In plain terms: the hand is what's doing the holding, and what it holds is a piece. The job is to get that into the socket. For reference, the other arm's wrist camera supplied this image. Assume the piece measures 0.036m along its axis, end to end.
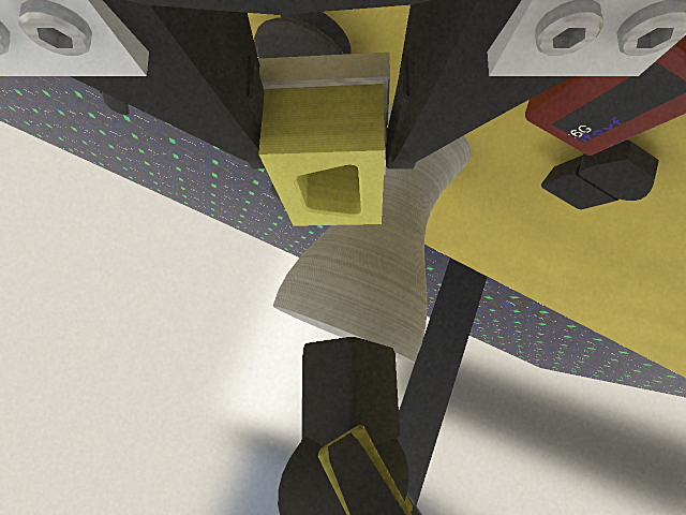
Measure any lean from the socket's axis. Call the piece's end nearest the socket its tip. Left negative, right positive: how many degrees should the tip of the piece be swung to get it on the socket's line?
1.7°
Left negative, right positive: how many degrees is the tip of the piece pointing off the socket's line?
-1.7°
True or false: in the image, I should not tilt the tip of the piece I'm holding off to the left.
True
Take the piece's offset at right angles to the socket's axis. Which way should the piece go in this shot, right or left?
It should go left.
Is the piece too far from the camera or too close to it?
Too close to the camera, by 3 mm.
